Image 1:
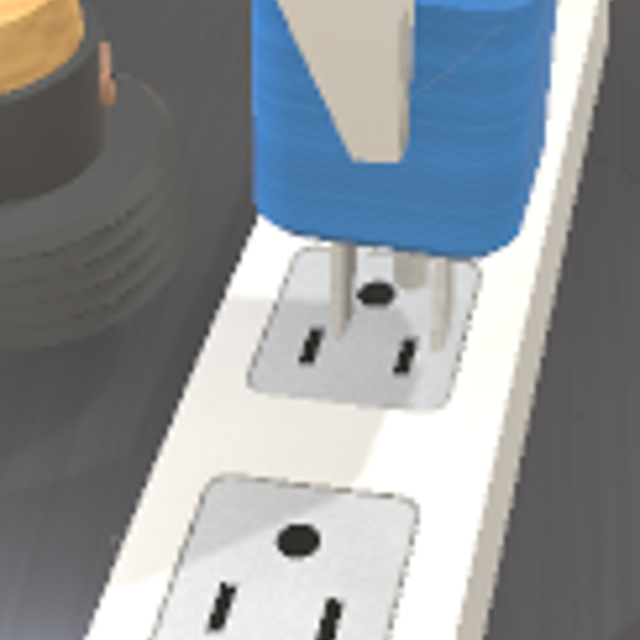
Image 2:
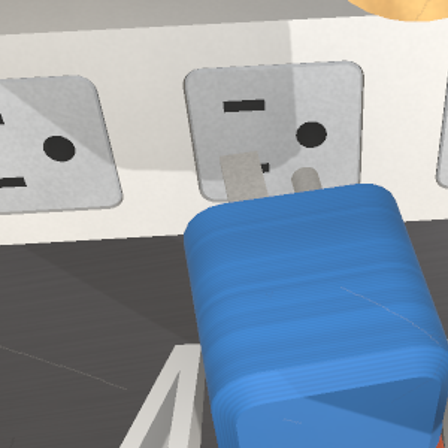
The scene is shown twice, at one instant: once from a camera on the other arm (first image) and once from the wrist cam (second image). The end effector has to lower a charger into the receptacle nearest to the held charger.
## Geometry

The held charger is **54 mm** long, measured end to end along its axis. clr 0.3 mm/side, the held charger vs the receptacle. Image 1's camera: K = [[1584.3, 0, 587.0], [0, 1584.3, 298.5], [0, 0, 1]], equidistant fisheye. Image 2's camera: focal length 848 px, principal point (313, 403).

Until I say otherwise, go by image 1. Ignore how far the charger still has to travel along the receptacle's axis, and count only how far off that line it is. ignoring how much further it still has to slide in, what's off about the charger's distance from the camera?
it's too close
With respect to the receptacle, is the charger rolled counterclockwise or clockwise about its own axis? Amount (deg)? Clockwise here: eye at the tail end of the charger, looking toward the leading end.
0°
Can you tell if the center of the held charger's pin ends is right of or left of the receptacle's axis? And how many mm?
Right, 4.5 mm
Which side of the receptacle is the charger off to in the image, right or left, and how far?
Right, 4.5 mm
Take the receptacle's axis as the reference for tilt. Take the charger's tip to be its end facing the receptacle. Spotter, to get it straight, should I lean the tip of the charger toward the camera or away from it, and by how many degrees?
Away from the camera, 6°
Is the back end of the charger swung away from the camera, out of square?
Yes
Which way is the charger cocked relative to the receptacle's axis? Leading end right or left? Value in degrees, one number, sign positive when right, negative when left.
-5
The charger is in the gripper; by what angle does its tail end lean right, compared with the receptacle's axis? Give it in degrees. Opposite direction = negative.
5
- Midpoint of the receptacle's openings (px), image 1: (367, 324)
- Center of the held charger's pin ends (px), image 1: (400, 308)
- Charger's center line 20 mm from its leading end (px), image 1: (404, 176)
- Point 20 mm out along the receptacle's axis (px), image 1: (356, 207)
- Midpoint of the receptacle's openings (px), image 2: (277, 136)
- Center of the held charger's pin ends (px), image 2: (270, 180)
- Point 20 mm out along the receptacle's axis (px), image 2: (282, 214)
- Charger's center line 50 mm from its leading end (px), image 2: (332, 419)
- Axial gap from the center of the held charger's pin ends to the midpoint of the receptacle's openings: 5.1 mm
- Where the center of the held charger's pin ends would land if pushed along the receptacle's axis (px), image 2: (269, 162)
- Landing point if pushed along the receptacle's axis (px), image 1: (402, 336)
